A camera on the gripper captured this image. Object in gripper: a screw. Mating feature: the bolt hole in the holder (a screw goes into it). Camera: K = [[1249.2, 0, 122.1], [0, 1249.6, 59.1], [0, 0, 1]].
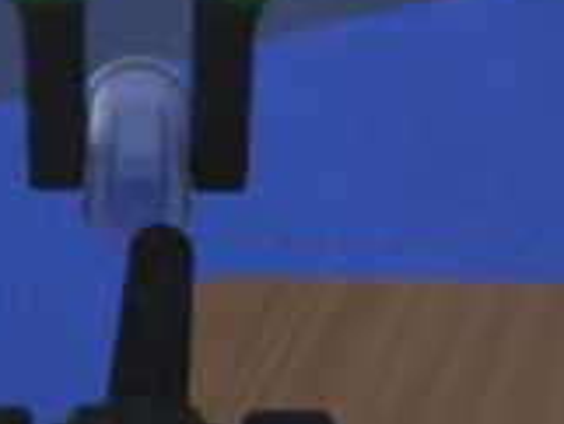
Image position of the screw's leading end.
(161, 251)
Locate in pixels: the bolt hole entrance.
(137, 205)
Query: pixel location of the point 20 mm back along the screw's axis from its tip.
(155, 318)
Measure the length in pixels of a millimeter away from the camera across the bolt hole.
5.3
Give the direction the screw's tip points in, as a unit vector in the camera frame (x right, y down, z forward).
[0.07, -0.31, 0.95]
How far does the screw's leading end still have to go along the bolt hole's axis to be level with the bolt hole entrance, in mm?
25 mm
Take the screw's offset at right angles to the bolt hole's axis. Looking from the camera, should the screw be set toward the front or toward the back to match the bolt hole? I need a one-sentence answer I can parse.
It should be set toward the back.
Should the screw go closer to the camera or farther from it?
Farther
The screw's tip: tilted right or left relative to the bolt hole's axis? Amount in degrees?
Right, 3°
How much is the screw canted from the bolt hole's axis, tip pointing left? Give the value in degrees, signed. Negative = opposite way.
-3
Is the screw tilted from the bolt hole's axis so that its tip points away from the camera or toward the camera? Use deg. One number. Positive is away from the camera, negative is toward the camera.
3
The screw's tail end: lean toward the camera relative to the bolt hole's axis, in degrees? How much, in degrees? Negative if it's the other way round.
3
